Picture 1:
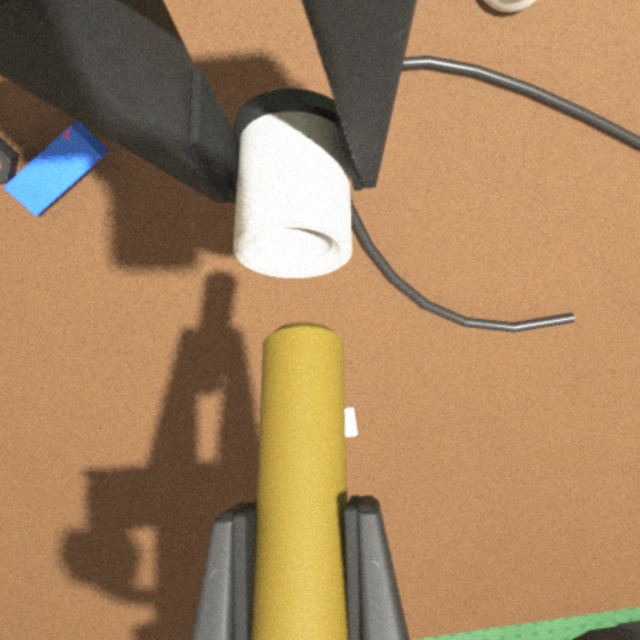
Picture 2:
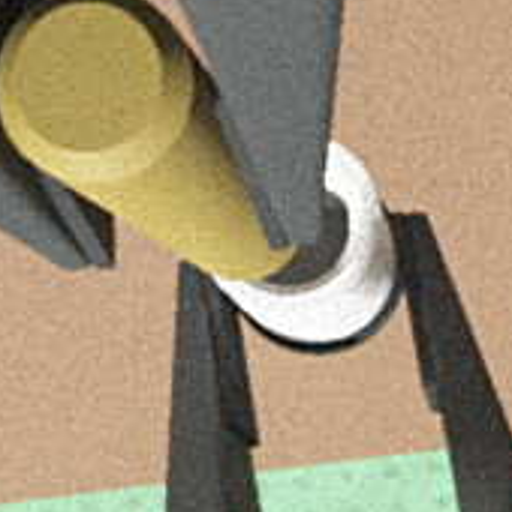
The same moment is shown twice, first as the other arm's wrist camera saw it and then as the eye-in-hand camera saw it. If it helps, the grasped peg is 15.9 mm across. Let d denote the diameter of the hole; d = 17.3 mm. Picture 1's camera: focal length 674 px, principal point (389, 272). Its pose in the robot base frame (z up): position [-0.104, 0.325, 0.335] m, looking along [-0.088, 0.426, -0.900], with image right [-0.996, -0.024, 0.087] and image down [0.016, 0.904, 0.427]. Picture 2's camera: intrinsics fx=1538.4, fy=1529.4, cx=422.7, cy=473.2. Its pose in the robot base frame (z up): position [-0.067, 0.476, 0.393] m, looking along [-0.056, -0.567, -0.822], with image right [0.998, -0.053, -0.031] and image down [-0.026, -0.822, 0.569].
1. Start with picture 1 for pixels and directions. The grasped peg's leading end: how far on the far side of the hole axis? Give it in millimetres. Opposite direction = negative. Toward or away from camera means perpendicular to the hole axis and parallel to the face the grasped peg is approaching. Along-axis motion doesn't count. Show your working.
Picture 1: leading end at (303, 335), hole at (293, 251)
Picture 2: leading end at (243, 220), hole at (288, 222)
Let g be the gap along the axis, d the offset away from picture 1's camera, and s the offset to the right in picture 1
s ≈ 2.3 mm
In picture 1 it looks 16.6 mm out along the axis: 0.88 g + 0.48 d = 16.6
In picture 2 it looks 3.2 mm out along the axis: 0.26 g + 0.79 d + 0.56 s = 3.2
Solving: g = 21.4 mm, d = -4.6 mm
Answer: -4.6

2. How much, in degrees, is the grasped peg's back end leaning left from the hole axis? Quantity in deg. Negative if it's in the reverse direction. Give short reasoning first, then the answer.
Leading end at (303, 335)
50 mm back along its center line: (301, 615)
If it were straight, that would be at (302, 616)
The difference has a component of 1.3 px left
At about 6.15 px/mm, that's 1.3 / 6.15 = 0.2 mm
Its back end leans asin(0.2 / 50) = 0° that way
Answer: 0

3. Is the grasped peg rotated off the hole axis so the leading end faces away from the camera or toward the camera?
Away
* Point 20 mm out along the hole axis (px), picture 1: (292, 336)
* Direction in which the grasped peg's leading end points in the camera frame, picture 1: [-0.06, -0.86, 0.51]
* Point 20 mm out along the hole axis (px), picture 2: (265, 188)
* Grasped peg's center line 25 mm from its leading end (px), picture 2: (204, 184)
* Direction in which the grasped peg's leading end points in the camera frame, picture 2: [0.05, -0.01, 1.00]
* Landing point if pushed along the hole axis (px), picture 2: (270, 254)
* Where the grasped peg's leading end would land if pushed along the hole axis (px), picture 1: (304, 241)

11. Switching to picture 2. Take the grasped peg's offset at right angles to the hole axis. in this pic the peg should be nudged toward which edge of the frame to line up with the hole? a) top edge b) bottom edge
a
